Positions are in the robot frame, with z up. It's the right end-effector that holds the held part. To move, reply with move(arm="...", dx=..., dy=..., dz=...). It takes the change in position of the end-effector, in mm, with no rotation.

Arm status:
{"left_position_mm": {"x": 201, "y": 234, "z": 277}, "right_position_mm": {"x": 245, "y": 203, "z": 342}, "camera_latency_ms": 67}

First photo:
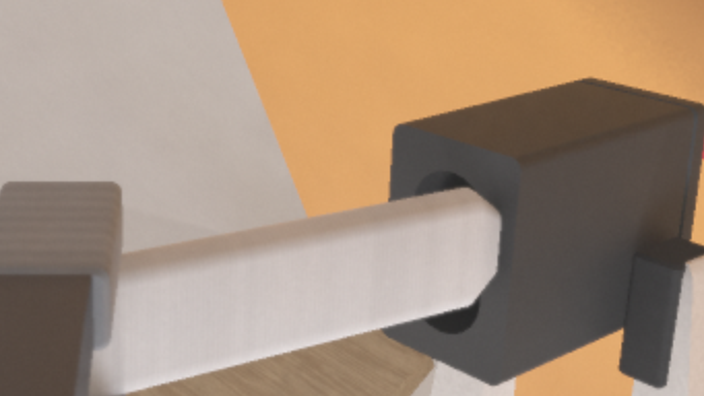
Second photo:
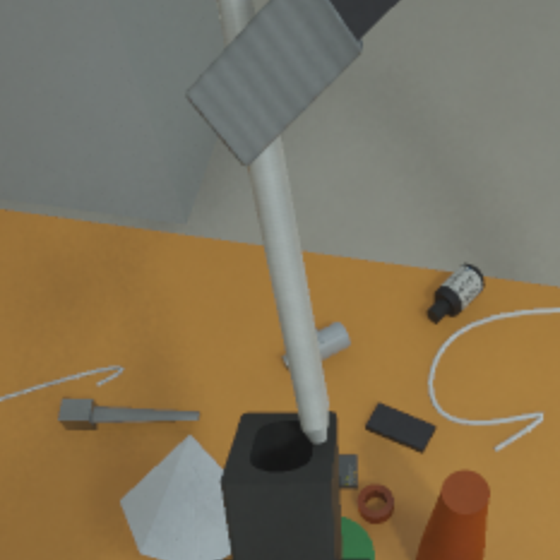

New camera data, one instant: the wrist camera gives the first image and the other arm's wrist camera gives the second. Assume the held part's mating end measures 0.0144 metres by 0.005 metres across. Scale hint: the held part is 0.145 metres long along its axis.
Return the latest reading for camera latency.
67 ms
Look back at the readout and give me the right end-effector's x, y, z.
{"x": 245, "y": 203, "z": 342}
